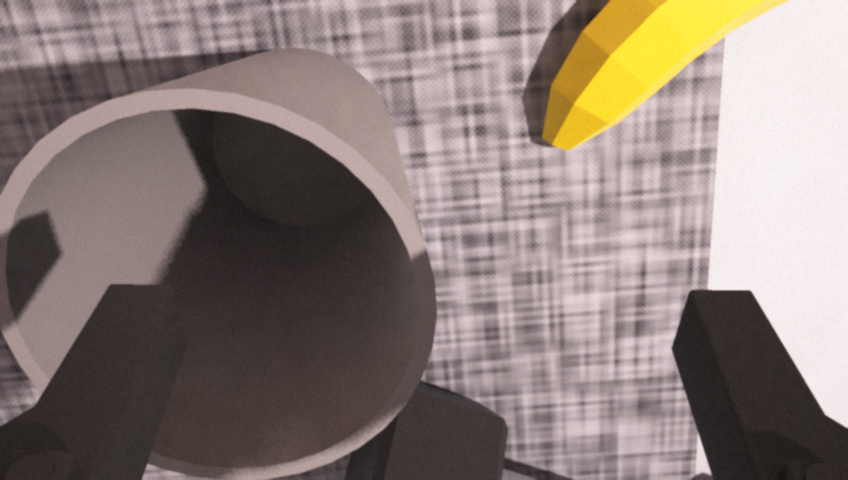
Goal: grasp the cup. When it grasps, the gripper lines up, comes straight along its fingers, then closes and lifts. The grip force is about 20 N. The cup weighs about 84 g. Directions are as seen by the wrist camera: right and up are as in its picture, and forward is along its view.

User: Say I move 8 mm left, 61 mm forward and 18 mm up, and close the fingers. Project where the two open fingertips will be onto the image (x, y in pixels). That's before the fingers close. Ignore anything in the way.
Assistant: (232, 208) and (547, 211)

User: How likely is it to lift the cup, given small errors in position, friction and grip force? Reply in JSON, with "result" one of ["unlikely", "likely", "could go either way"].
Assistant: {"result": "likely"}

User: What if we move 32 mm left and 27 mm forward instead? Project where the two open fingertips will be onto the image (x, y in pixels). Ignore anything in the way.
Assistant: (42, 301) and (440, 304)
